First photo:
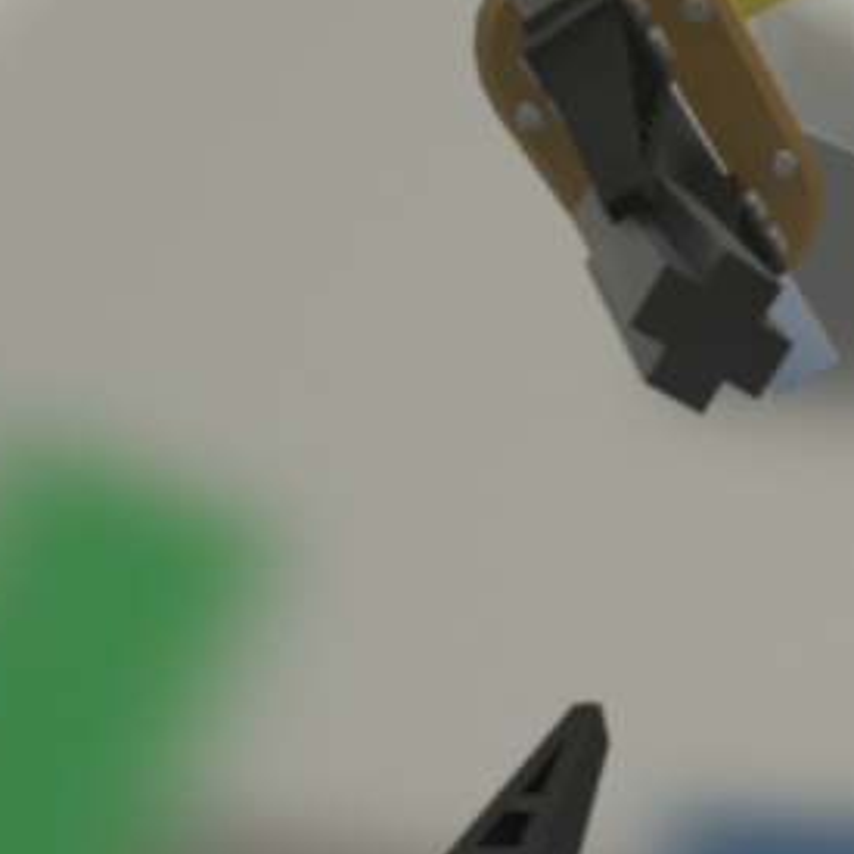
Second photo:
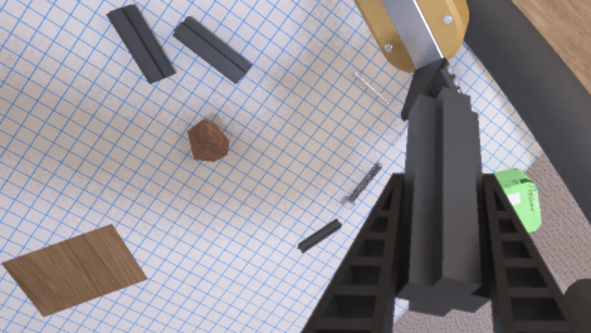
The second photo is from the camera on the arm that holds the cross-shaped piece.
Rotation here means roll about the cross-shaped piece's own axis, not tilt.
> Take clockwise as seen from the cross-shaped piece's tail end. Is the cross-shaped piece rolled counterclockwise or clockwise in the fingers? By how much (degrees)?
clockwise, 24.2°

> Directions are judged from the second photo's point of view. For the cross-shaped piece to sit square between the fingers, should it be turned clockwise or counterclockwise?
counterclockwise

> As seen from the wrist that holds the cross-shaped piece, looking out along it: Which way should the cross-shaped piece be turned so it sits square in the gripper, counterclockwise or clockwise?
counterclockwise
